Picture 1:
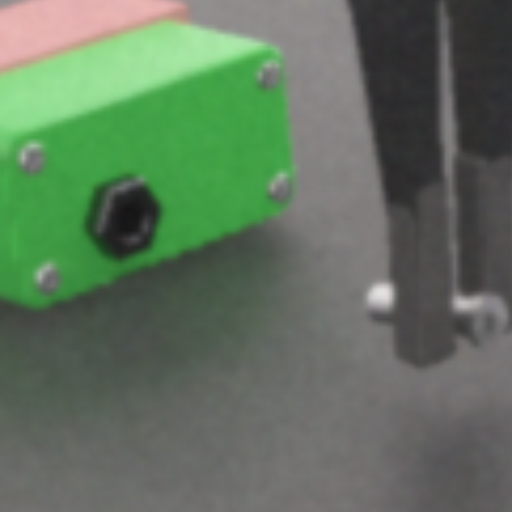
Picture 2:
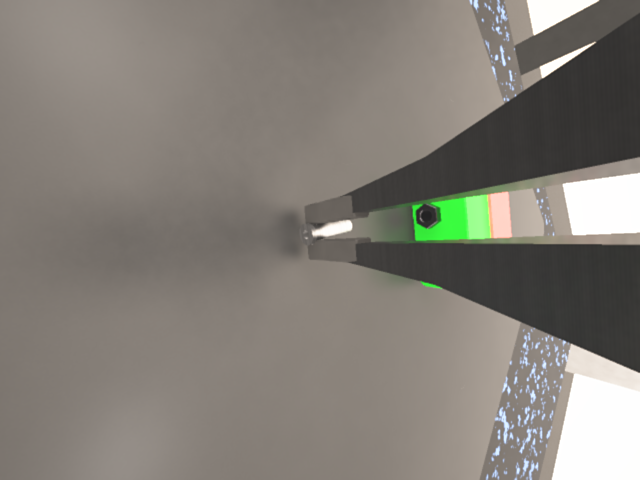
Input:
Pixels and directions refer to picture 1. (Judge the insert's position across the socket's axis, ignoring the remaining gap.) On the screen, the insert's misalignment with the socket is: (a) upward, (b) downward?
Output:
(b) downward
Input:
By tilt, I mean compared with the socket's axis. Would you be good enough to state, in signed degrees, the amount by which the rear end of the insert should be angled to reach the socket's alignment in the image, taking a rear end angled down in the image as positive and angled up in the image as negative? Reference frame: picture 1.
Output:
+6°
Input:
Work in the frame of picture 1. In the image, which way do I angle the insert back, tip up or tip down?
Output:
Tip up
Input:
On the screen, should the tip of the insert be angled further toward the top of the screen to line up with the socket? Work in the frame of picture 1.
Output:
Yes
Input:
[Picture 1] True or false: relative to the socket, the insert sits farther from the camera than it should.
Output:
True
